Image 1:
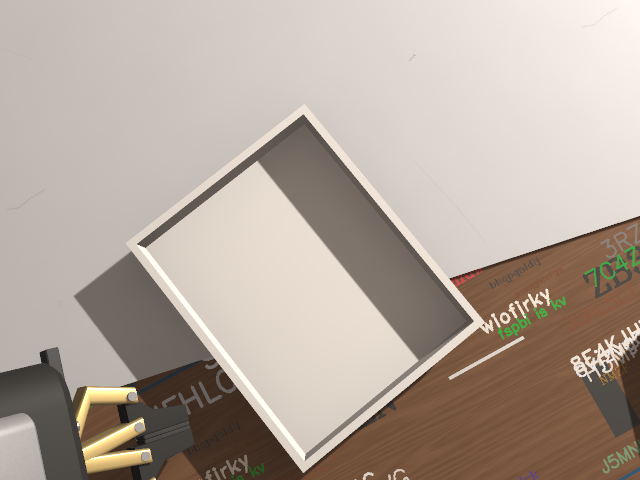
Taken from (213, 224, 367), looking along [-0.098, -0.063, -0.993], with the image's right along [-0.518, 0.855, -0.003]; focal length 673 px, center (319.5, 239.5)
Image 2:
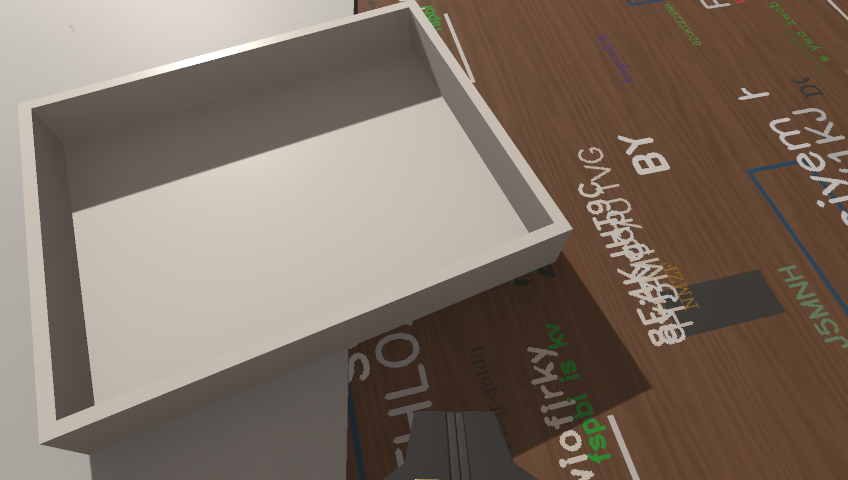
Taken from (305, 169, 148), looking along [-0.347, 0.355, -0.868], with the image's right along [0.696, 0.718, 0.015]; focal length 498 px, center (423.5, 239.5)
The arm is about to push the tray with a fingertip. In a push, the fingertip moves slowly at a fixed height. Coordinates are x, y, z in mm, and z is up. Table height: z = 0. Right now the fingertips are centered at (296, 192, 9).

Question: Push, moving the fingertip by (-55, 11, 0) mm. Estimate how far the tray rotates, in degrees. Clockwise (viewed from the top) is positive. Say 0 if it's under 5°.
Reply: 0

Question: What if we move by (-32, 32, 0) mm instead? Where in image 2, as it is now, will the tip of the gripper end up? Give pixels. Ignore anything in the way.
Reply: (451, 273)
